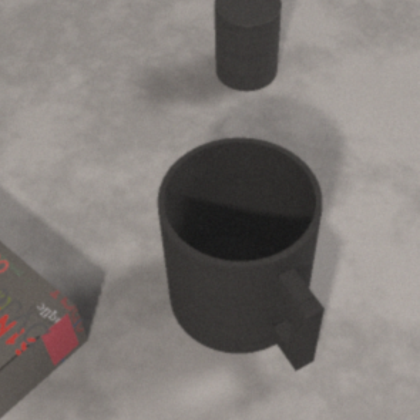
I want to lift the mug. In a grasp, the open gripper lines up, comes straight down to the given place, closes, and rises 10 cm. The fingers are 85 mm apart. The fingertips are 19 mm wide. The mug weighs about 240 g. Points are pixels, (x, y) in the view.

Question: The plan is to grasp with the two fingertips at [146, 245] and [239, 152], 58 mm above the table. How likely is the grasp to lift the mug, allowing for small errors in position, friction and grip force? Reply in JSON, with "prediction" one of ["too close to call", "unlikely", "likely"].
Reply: {"prediction": "unlikely"}
